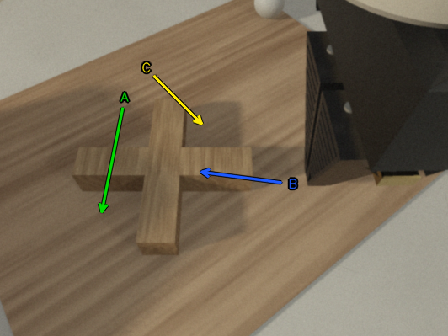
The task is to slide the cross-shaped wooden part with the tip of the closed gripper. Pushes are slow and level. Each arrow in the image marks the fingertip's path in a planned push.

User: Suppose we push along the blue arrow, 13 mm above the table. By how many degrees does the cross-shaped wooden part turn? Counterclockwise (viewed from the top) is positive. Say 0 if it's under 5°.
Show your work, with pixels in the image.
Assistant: The push goes from (280, 182) to (201, 172).
In the image, it goes mostly left.
The center of mass is at (165, 169).
The push's line passes through the center of mass.
Pushing left, through the center of mass, slides it with almost no turn.
Answer: 0
